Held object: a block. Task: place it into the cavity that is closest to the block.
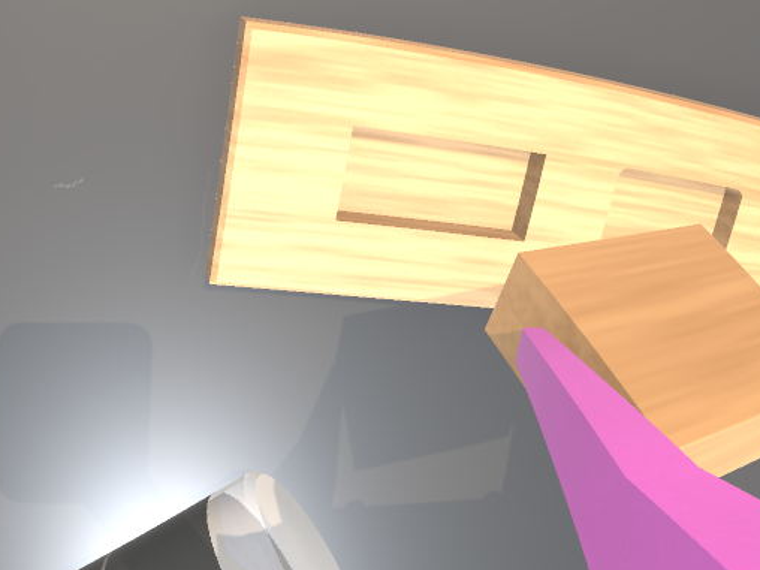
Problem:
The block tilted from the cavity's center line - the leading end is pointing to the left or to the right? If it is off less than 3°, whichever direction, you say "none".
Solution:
Left
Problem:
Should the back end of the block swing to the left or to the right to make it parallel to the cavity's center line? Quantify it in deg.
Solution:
Left, 14°
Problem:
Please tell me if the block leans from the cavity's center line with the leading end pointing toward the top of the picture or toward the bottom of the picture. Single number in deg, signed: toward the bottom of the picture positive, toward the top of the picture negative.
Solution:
-18
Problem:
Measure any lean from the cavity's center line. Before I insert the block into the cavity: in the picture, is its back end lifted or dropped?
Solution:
Dropped
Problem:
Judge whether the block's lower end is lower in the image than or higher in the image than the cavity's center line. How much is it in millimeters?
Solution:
Higher, 7.9 mm
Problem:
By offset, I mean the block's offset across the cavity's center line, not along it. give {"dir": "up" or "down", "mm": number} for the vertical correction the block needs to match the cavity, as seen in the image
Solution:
{"dir": "down", "mm": 7.9}
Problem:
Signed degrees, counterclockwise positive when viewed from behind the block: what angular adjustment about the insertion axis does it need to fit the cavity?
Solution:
-5
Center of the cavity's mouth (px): [444, 186]
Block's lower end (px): [600, 273]
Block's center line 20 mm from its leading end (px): [680, 369]
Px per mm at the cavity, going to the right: 4.2
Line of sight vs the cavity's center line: 28°
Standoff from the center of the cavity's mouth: 64.1 mm
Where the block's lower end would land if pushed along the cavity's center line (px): [450, 151]
